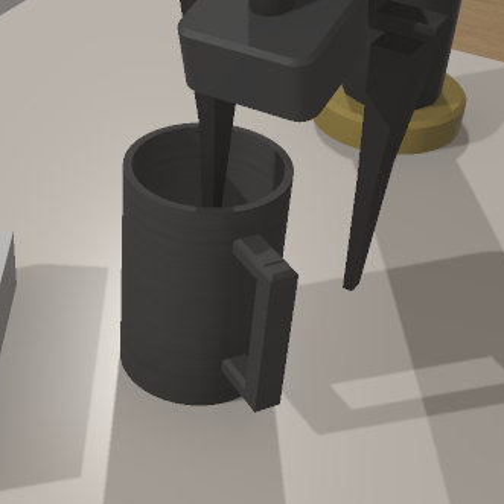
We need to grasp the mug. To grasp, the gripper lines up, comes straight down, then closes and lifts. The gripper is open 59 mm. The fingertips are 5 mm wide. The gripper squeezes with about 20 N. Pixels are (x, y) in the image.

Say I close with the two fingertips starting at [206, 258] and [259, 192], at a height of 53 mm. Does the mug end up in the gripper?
Yes
